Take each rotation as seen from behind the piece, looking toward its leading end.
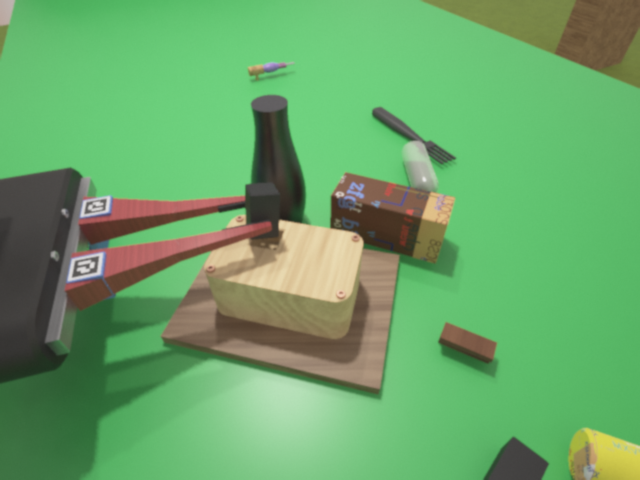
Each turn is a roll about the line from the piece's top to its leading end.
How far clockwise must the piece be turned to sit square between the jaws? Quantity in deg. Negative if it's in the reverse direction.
1
